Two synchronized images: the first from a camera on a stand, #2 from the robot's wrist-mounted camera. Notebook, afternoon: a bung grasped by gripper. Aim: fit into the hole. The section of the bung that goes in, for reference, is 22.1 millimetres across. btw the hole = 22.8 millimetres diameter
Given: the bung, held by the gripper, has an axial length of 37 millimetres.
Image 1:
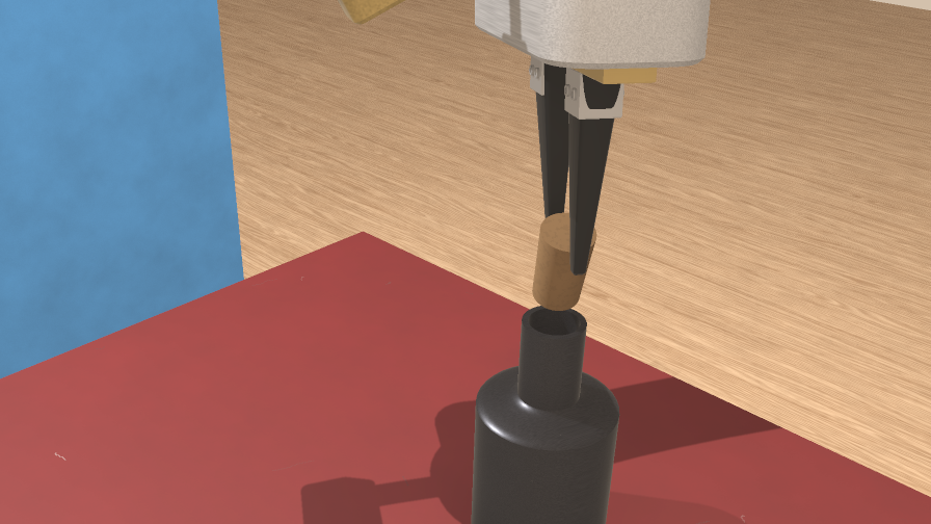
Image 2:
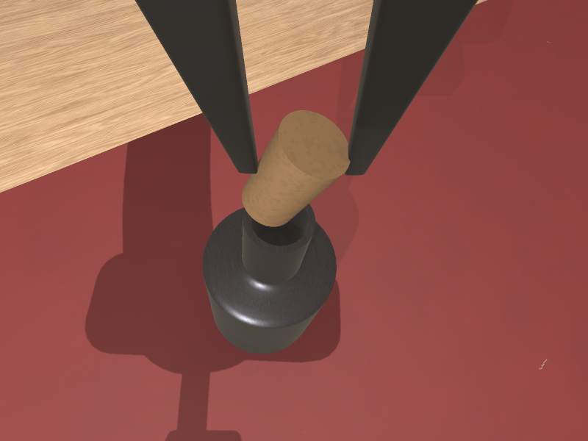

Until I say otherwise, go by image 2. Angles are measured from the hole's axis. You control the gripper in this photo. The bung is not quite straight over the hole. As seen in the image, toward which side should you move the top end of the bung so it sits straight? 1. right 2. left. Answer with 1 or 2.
2

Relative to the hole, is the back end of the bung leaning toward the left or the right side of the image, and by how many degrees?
Toward the right side, 17.5 degrees

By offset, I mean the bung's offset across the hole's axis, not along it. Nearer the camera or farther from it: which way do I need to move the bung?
Nearer the camera.

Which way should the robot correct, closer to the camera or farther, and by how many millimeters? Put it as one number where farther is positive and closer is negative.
-0.8 mm

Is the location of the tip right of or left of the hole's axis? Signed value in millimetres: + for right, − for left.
-5.1

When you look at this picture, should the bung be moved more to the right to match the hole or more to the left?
right
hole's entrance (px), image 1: (554, 321)
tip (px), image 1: (555, 293)
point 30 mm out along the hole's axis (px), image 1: (559, 261)
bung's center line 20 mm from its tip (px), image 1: (562, 261)
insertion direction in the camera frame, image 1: [-0.03, 0.88, 0.47]
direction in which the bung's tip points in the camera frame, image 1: [-0.07, 0.70, 0.71]
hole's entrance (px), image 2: (279, 219)
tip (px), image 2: (269, 200)
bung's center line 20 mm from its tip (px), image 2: (291, 173)
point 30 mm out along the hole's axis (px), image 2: (288, 176)
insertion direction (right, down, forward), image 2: [-0.13, 0.45, 0.88]
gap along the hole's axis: 11.4 mm
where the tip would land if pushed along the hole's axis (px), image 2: (267, 215)
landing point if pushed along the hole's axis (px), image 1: (554, 315)

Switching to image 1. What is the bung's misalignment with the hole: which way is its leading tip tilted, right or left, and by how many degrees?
Left, 4.8 degrees

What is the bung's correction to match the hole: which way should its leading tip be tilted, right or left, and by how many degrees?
Right, 4.8 degrees
